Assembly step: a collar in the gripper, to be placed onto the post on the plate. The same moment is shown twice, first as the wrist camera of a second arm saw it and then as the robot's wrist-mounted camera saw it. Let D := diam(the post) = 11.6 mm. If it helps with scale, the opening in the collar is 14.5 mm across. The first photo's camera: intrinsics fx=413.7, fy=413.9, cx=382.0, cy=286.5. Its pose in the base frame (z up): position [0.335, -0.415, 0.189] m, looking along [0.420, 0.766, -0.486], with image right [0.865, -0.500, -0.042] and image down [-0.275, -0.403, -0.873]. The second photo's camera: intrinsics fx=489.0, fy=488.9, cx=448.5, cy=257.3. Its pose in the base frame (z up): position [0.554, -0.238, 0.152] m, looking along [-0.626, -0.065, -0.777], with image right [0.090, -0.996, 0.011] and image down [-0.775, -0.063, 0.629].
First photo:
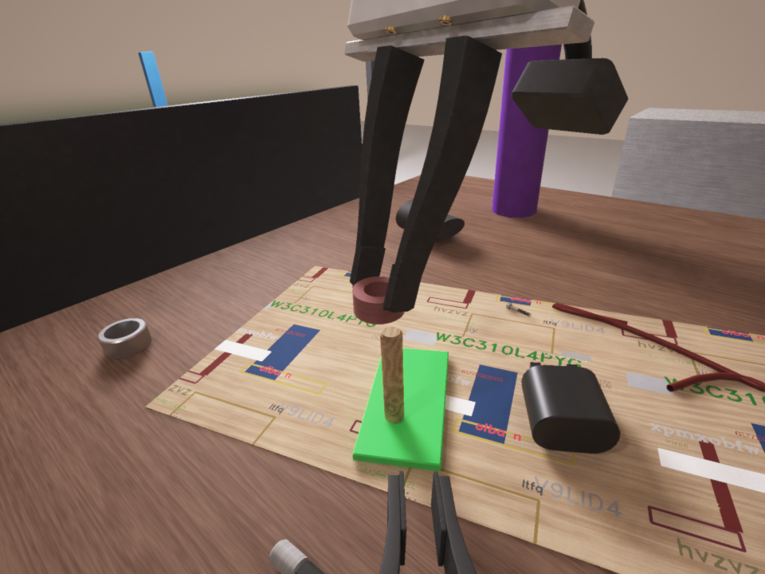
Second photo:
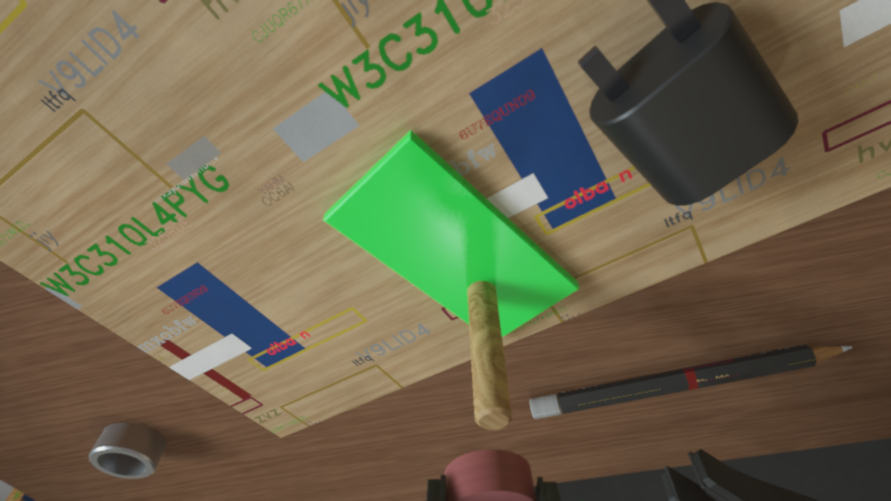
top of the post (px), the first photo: (391, 331)
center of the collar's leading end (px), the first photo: (379, 309)
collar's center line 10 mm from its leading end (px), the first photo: (378, 292)
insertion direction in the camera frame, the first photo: [0.04, 0.87, 0.49]
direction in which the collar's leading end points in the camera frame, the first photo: [0.02, 0.87, 0.50]
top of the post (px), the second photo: (493, 421)
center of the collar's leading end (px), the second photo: (487, 472)
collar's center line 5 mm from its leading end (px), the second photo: (489, 488)
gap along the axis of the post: 0.0136 m
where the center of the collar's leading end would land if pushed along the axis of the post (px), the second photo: (484, 430)
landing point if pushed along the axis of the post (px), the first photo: (380, 332)
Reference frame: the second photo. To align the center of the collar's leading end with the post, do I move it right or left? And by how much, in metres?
right, 0.0032 m
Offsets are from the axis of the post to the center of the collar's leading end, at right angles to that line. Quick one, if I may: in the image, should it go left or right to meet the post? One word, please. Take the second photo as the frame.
right
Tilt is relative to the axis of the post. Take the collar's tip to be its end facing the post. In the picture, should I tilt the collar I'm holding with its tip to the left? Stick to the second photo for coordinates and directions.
No
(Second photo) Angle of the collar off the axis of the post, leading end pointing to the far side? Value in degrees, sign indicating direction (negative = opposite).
1
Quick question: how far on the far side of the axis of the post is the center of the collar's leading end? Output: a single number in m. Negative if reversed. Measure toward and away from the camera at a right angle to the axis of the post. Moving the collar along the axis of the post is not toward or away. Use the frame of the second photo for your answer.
0.0044
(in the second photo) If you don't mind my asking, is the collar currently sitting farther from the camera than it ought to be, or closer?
farther
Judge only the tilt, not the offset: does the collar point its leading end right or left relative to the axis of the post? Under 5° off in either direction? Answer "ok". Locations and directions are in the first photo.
ok
